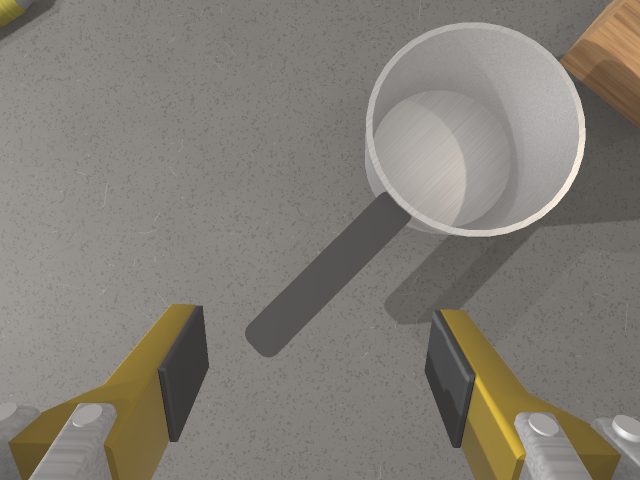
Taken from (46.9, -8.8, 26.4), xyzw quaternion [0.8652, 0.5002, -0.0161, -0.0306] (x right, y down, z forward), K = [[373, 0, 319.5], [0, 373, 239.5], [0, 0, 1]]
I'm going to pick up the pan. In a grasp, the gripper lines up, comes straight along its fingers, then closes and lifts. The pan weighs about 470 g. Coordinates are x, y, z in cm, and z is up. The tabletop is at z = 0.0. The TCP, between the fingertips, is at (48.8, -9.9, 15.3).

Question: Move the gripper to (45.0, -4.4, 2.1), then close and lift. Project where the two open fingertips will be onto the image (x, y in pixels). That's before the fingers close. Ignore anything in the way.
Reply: (312, 205) and (411, 207)

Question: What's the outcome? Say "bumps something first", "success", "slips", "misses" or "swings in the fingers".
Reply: bumps something first
